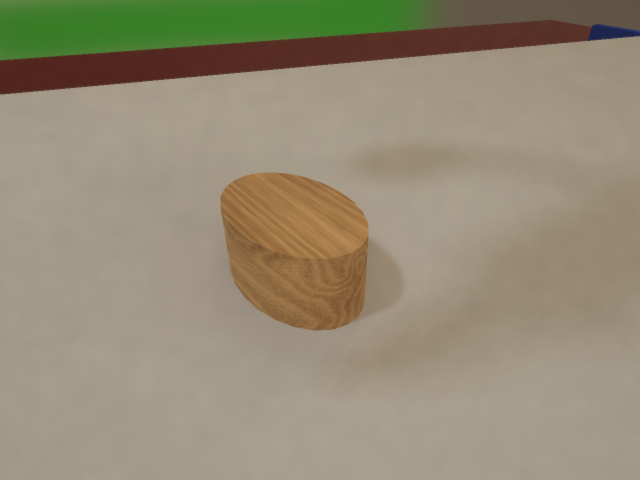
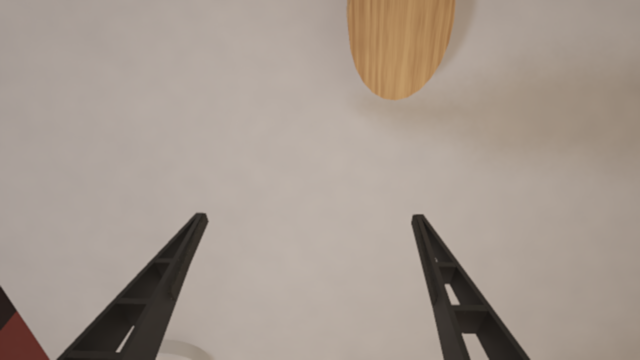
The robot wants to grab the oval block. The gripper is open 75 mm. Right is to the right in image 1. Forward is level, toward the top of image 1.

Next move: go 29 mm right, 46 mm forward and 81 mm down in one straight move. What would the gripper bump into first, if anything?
Nothing
